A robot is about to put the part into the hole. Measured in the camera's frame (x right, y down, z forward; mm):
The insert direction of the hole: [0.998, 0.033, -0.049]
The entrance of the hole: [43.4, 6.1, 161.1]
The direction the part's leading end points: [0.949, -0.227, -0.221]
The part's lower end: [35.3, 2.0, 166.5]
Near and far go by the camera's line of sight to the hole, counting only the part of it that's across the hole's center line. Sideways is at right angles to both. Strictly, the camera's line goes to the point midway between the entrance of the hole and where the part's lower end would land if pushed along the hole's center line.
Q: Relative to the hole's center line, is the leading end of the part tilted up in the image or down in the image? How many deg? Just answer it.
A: up, 15 degrees

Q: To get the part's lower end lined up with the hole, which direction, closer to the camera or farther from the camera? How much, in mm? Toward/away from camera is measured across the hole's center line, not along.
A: closer, 5 mm

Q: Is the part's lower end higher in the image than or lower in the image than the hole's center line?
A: higher

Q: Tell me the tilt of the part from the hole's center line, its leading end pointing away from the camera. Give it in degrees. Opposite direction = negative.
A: -11
